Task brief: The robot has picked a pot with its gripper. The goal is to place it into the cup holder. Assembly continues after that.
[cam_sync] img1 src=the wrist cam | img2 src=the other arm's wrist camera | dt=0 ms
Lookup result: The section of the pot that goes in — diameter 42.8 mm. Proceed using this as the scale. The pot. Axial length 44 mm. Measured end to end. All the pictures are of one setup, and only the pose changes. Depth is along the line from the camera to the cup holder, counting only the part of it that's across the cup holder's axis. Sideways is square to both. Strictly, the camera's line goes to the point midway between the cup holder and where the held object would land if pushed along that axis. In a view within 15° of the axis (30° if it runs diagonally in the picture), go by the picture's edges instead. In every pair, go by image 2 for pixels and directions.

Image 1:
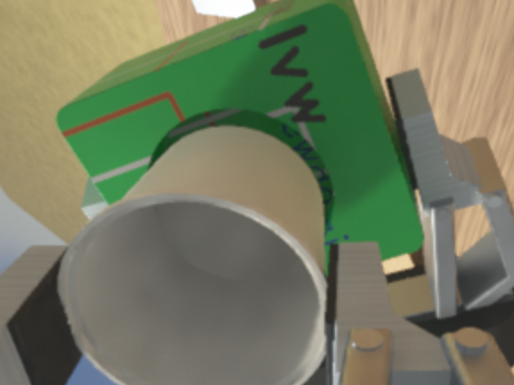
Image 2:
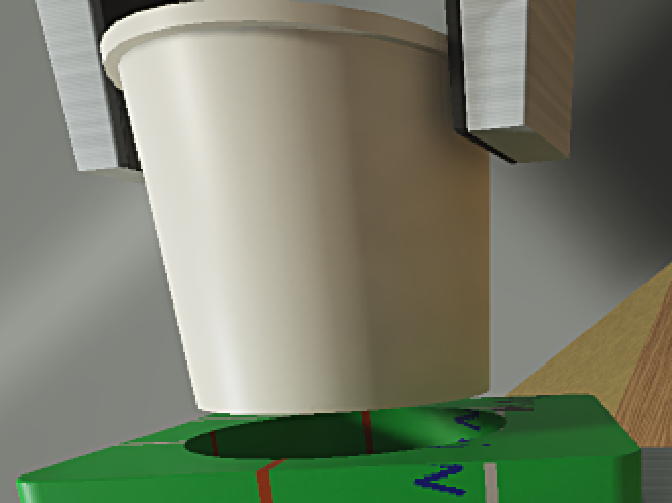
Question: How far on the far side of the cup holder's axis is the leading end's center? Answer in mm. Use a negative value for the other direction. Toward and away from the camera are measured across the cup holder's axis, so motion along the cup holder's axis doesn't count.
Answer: 0.0
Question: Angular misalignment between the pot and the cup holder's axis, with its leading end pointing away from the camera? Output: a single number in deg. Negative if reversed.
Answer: 0
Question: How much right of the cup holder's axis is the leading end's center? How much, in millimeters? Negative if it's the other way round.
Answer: 0.0

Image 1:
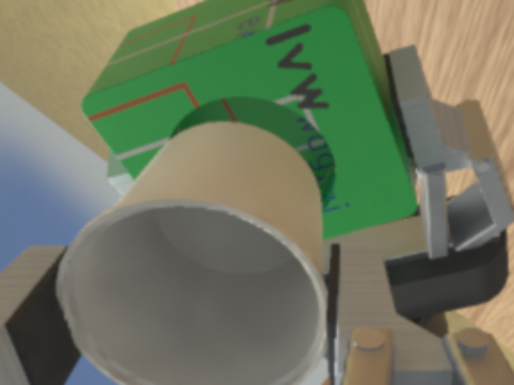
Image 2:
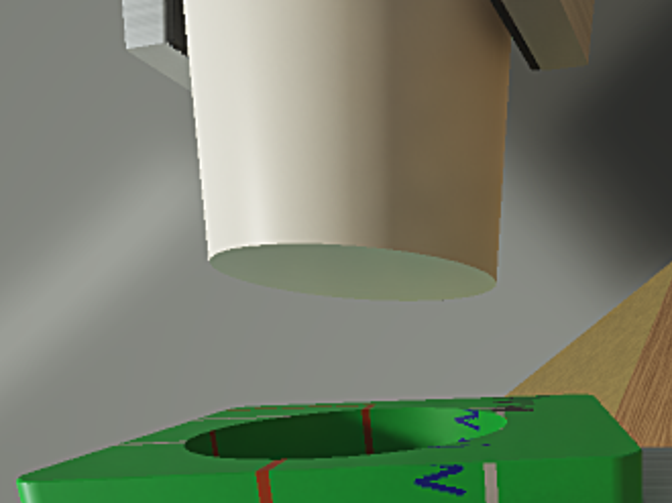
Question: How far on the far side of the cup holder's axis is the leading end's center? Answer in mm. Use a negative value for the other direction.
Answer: 6.2
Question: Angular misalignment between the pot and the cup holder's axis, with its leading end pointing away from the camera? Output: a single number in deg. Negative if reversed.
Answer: -7
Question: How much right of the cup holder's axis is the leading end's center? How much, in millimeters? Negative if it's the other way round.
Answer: 3.3

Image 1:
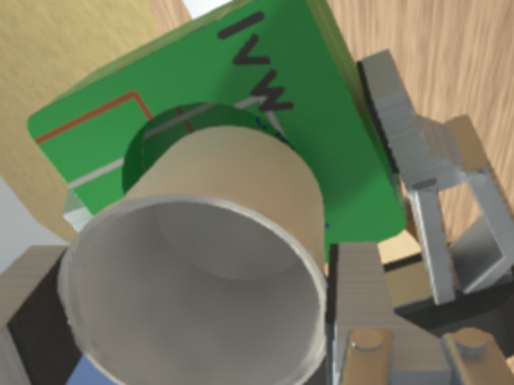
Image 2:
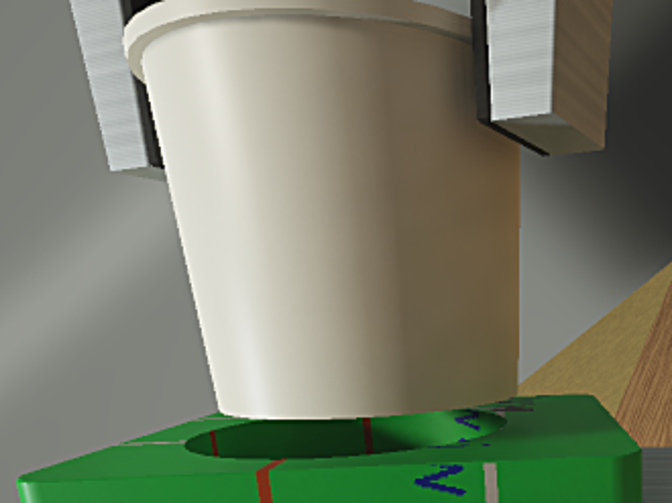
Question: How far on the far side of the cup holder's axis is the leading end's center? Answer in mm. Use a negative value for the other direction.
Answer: -4.7
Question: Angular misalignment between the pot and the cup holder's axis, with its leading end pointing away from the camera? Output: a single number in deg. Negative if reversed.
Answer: 0
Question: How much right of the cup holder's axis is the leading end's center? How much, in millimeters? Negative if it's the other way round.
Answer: 3.7

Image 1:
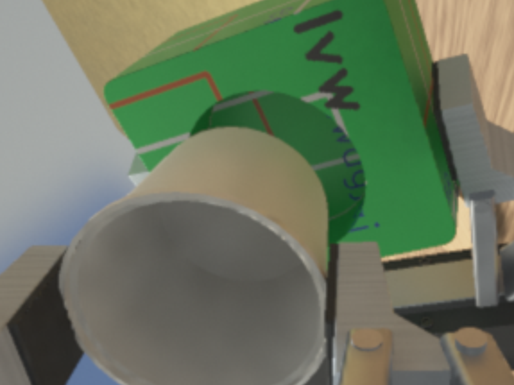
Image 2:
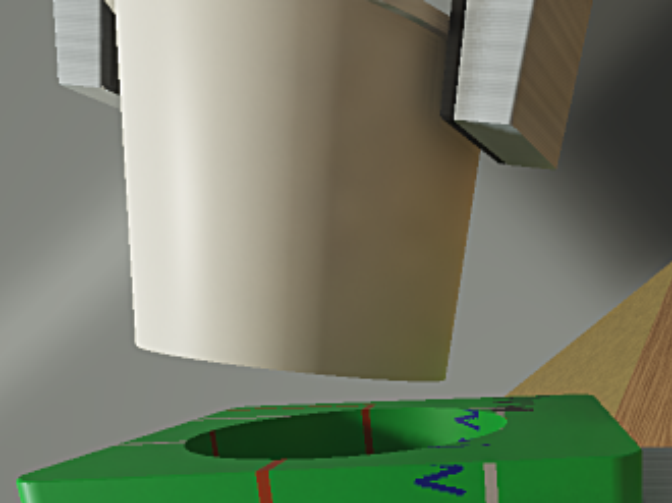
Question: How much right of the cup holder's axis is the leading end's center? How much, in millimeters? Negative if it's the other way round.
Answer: -6.5

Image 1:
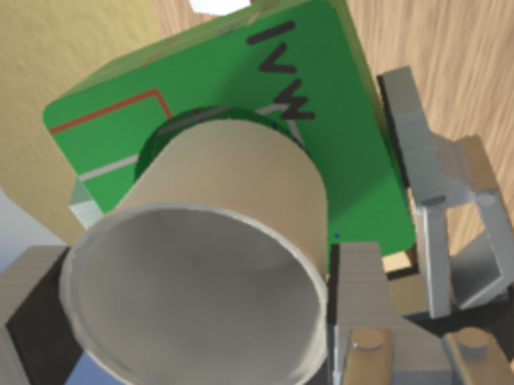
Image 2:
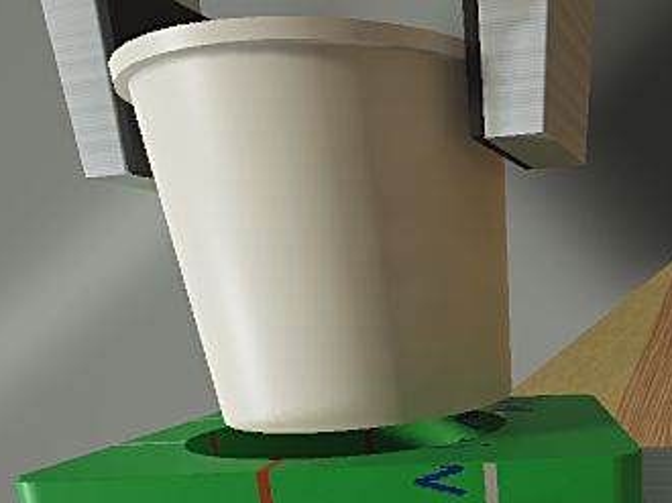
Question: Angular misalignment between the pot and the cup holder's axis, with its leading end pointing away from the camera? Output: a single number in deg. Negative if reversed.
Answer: 3
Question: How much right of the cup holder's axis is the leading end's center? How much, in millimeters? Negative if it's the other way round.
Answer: 3.4
